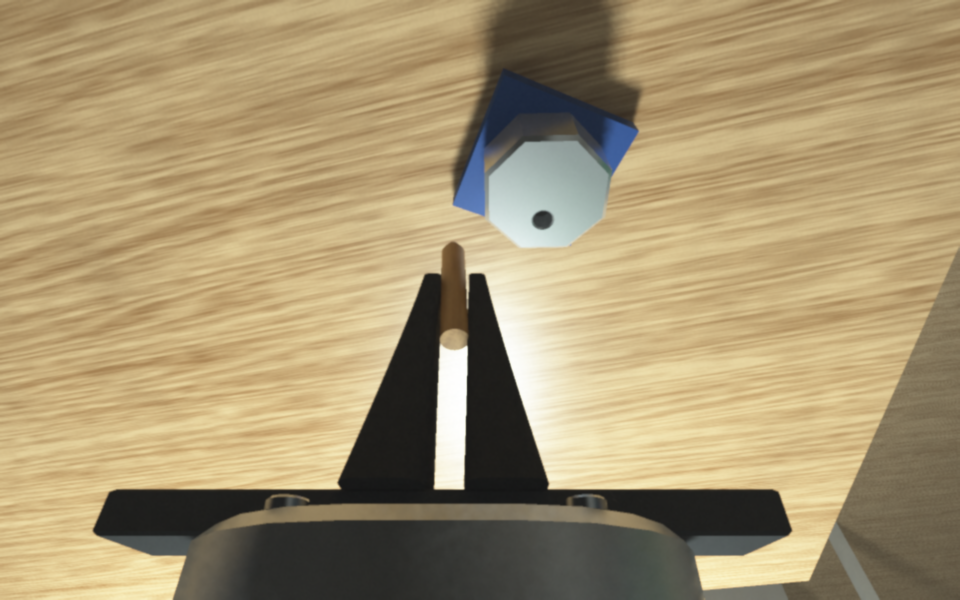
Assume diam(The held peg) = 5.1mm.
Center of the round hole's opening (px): x=542, y=220
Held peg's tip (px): x=453, y=245
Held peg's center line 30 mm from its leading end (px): x=454, y=336
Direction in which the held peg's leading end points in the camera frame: [-0.05, -0.61, 0.79]
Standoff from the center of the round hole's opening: 51.6 mm
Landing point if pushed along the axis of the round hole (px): x=460, y=151
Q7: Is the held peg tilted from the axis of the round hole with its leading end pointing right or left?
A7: Left
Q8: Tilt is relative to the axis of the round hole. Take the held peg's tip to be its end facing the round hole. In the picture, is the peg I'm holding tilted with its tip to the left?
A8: Yes
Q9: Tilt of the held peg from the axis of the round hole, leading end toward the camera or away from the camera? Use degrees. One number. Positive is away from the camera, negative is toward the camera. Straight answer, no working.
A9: 1
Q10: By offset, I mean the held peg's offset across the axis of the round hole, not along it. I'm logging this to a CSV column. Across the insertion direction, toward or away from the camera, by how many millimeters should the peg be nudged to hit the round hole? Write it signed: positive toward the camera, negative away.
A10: -26.4
